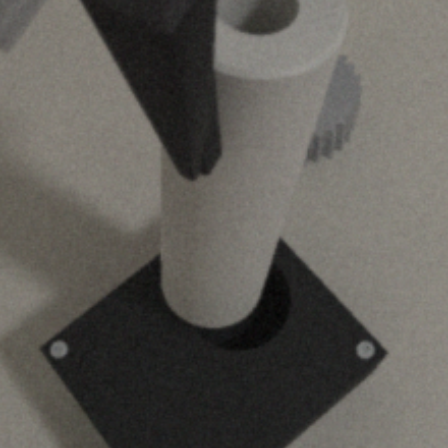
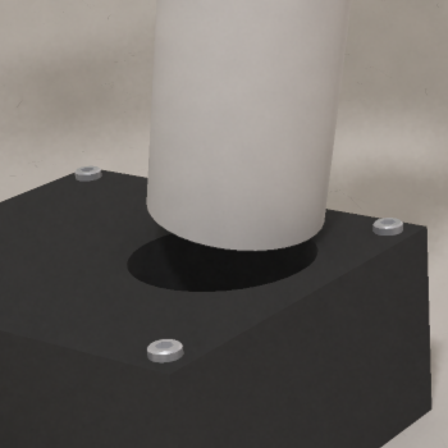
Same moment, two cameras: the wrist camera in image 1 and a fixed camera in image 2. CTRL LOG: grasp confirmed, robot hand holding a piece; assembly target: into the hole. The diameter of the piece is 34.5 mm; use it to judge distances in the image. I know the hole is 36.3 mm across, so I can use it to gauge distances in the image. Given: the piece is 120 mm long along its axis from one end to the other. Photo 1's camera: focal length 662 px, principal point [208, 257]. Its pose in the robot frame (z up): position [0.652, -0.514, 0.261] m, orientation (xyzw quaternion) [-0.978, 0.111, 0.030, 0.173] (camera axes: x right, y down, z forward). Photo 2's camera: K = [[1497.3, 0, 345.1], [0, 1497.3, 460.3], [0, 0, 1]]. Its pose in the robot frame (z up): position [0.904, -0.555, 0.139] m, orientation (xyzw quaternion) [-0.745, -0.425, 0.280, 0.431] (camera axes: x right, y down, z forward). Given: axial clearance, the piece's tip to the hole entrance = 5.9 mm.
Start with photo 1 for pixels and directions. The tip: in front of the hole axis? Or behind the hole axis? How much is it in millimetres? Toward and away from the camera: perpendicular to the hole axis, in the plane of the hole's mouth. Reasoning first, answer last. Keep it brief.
Photo 1: tip at [211, 280], hole at [238, 299]
Photo 2: tip at [236, 209], hole at [222, 256]
Let g be the gap along the axis, d the offset away from photo 1's camera, and s the offset to the right in photo 1
s ≈ -7.2 mm
In photo 1 it looks 8.0 mm out along the axis: 0.28 g + 0.96 d + 0.05 s = 8.0
In photo 2 it looks 8.8 mm out along the axis: 0.94 g + 0.14 d - 0.31 s = 8.8
Solving: g = 5.9 mm, d = 7.0 mm
Answer: behind, 7.0 mm
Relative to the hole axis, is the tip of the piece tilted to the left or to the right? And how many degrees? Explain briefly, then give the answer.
Tip at [211, 280]
50 mm back along its center line: [223, 203]
If it were straight, that would be at [194, 225]
The difference has a component of 33.7 px to the right
At about 3.66 px/mm, that's 33.7 / 3.66 = 9.2 mm
Its top leans asin(9.2 / 50) = 11° that way, so its tip points to the left
Answer: left, 11 degrees
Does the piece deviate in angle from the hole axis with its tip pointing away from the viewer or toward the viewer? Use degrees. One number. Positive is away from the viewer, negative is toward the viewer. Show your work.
Tip at [211, 280]
50 mm back along its center line: [223, 203]
If it were straight, that would be at [194, 225]
The difference has a component of 15.0 px away from the viewer
At about 3.35 px/mm, that's 15.0 / 3.35 = 4.5 mm
Its top leans asin(4.5 / 50) = 5° that way, so its tip points toward the viewer
Answer: -5
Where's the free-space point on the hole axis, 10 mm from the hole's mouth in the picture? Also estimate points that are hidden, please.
[236, 290]
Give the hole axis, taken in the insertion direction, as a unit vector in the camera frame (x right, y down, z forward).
[0.10, 0.33, 0.94]
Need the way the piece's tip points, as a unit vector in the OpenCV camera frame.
[-0.06, 0.45, 0.89]
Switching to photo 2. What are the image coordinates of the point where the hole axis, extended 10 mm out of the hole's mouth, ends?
[217, 205]
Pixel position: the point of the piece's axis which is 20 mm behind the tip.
[244, 111]
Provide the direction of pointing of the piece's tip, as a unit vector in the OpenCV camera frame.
[-0.12, 0.82, 0.57]
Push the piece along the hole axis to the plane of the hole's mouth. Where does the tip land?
[238, 237]
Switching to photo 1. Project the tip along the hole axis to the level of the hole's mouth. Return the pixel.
[213, 285]
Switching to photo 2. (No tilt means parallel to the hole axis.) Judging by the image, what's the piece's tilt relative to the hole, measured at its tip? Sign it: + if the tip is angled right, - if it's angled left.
-9°
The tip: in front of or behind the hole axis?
behind
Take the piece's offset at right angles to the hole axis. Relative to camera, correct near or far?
Near
